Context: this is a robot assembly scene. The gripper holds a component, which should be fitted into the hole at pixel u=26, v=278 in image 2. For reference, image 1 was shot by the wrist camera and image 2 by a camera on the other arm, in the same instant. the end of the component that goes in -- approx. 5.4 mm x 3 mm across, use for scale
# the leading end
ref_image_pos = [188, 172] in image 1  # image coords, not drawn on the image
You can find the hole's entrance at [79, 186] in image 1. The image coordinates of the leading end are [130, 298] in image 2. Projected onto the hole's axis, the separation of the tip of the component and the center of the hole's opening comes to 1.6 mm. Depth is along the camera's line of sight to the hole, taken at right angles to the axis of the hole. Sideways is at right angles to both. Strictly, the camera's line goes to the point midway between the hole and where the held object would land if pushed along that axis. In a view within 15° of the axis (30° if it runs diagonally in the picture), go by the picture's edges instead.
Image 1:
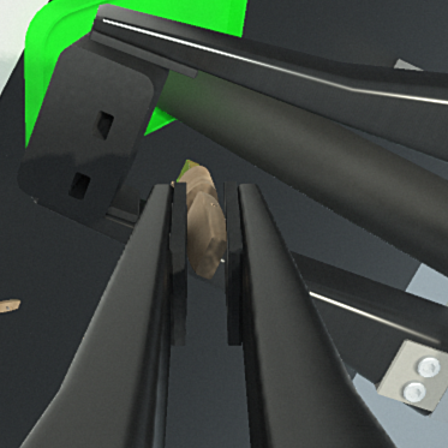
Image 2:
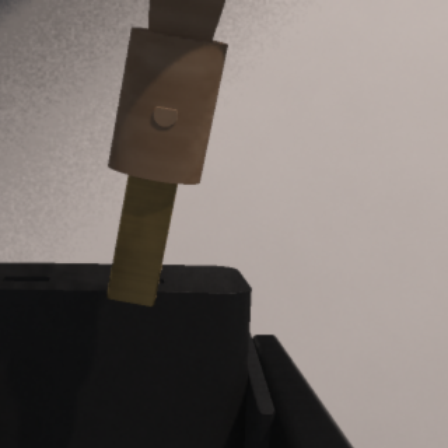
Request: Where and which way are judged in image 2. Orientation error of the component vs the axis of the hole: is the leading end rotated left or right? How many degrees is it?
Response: Left, 8°
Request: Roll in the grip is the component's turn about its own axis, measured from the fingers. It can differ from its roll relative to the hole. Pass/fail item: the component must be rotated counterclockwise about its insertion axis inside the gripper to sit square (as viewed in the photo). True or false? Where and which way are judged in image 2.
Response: True
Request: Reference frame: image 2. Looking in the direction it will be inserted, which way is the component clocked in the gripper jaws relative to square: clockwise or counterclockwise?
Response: Clockwise
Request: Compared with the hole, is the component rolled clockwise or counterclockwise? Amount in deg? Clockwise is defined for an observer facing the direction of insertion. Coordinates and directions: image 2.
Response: Clockwise, 3°
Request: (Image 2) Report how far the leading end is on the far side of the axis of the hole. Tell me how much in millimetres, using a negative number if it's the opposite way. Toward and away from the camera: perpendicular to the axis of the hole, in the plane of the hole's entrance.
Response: -21.4
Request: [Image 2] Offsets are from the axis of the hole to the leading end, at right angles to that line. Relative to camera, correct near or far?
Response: Far
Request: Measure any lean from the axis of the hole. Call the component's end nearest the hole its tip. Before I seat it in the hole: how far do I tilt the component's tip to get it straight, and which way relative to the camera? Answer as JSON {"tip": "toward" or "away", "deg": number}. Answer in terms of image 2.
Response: {"tip": "toward", "deg": 8}
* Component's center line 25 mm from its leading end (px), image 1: [196, 203]
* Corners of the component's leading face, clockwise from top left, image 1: [187, 158], [199, 164], [189, 186], [176, 181]
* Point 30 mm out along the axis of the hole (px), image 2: [26, 44]
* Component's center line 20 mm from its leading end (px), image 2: [163, 121]
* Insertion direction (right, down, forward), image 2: [-0.01, 0.98, 0.21]
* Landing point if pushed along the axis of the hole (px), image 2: [130, 312]
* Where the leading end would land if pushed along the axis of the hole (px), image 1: [188, 170]
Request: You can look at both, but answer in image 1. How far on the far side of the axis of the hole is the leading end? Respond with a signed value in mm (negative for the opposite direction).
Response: -16.0
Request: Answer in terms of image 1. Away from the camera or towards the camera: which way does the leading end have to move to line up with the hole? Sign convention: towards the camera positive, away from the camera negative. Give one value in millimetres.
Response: -16.0
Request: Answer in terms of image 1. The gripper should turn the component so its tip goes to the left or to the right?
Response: So the tip goes to the right.
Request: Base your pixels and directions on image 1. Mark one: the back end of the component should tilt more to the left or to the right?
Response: left
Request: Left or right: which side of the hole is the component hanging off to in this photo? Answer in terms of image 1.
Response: right
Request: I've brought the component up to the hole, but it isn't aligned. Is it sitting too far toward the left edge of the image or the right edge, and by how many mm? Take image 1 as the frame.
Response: The right edge, 19.0 mm
